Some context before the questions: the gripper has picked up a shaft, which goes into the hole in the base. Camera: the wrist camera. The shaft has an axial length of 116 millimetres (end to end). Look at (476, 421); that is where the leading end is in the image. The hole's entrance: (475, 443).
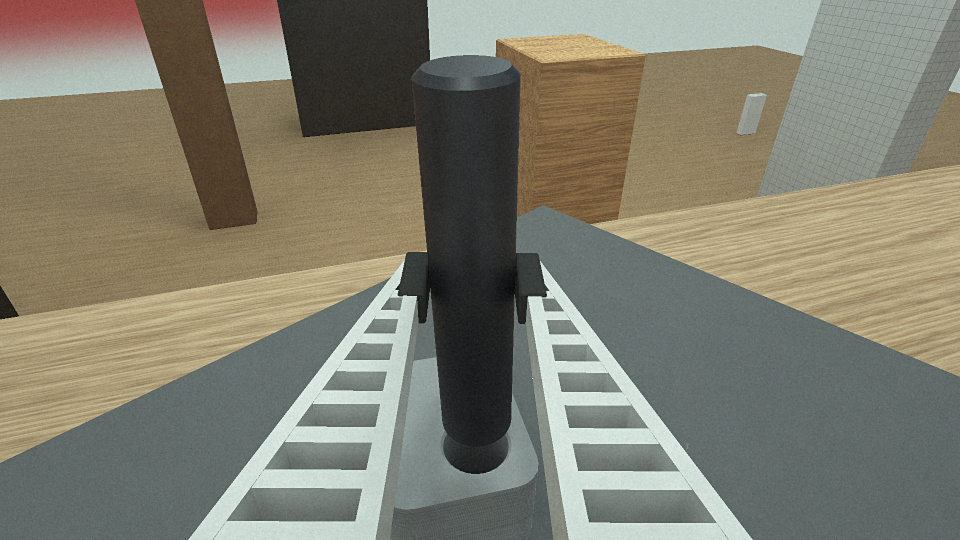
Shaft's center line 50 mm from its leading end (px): (473, 306)
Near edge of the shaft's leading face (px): (476, 445)
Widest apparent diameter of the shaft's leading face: 57 px
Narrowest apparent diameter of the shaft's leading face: 46 px
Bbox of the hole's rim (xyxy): [443, 418, 508, 472]
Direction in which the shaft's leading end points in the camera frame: [0.02, 0.82, 0.58]
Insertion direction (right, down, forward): [0.00, 0.83, 0.55]
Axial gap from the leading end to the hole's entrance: 16.1 mm
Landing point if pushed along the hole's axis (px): (476, 451)
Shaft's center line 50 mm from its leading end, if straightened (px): (476, 303)
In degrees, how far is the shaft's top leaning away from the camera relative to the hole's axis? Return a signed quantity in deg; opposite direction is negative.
-1.4
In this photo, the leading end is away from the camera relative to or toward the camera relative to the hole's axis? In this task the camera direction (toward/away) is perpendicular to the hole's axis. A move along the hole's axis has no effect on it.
Toward
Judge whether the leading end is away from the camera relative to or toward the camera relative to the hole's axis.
Toward
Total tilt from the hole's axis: 1.9 degrees
